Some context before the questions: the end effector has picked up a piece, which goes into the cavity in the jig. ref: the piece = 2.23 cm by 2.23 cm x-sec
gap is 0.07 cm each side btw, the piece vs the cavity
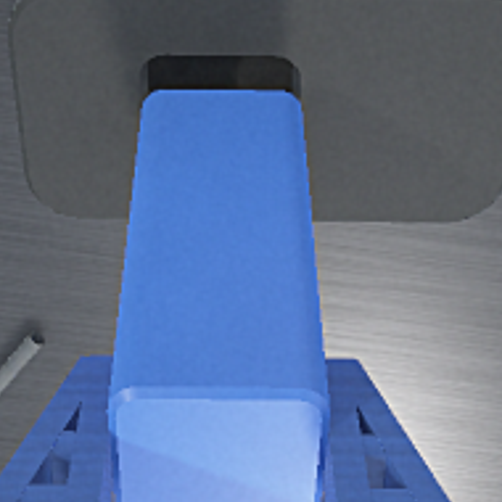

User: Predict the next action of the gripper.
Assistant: It's lined up and straight, so push it straight in.

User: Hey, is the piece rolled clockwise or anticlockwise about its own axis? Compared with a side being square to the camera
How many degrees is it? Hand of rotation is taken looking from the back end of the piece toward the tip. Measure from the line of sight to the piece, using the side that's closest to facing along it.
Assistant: 0 deg

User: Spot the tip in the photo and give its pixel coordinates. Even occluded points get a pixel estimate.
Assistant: (221, 157)

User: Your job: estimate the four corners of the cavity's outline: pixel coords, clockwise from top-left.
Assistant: (136, 54), (303, 56), (294, 196), (143, 195)

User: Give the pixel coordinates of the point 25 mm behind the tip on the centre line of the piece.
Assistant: (220, 261)

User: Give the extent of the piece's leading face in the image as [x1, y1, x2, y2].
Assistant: [147, 92, 296, 217]

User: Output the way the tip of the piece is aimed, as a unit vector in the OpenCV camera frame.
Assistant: [0.00, -0.67, 0.74]

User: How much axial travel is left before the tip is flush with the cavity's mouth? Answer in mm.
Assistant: 9 mm

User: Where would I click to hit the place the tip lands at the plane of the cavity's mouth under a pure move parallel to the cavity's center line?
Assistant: (221, 126)
